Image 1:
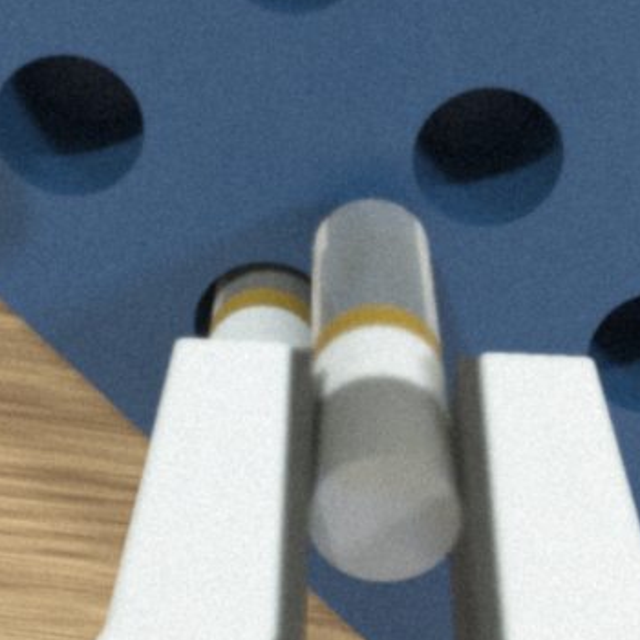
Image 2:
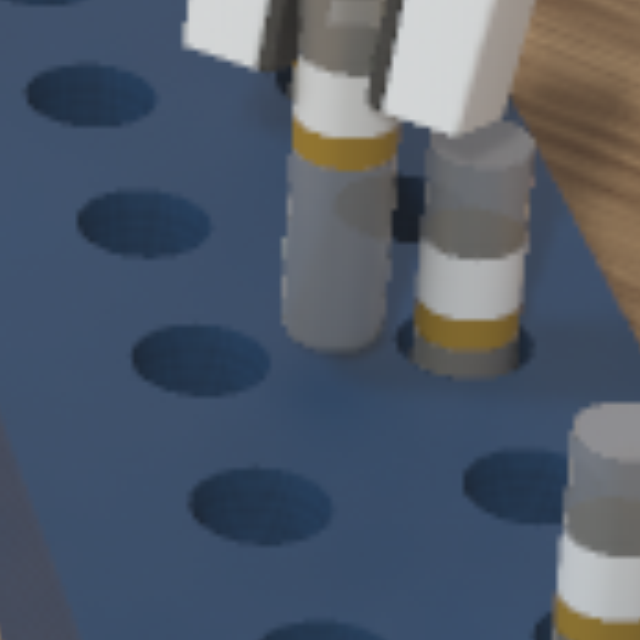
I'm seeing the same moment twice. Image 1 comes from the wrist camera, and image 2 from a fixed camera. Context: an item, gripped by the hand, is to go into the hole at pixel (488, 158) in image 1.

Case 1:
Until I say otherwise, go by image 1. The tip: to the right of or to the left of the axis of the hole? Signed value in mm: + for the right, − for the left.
-10.7

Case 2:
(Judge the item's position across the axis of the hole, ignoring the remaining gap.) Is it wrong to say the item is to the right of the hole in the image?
Yes

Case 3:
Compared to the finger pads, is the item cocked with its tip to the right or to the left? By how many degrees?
0.0°

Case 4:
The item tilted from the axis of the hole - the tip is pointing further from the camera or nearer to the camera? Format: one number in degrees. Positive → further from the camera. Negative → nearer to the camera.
0.4

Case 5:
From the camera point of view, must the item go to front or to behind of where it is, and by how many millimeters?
To front, 4.9 mm
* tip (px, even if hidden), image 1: [370, 246]
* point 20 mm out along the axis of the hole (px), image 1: [512, 268]
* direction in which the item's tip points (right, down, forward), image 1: [0.01, -0.45, 0.89]
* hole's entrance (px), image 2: [200, 360]
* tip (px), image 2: [331, 326]
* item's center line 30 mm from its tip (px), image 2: [352, 37]
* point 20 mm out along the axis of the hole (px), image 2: [213, 169]
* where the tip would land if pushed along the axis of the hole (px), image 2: [329, 360]
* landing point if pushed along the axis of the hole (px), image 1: [369, 227]
